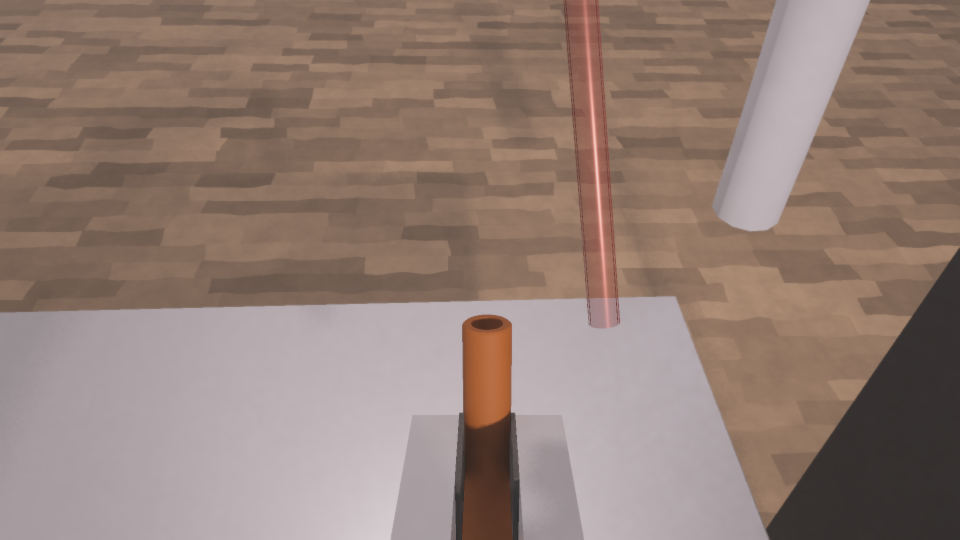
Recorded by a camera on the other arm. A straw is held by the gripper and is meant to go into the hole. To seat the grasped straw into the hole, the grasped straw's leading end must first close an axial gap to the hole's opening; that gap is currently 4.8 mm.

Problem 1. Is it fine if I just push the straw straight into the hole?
Not yet. Tilt the straw's back end 7° right and 5° closer to the camera, pivoting on its tip. Move the straw 21.3 mm left and 9.4 mm farther from the camera. Then guide it straight in.
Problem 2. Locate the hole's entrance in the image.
[487, 323]
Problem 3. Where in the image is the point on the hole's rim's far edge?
[488, 317]
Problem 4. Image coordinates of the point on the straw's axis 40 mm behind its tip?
[587, 87]
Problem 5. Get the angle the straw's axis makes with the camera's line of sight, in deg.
72°
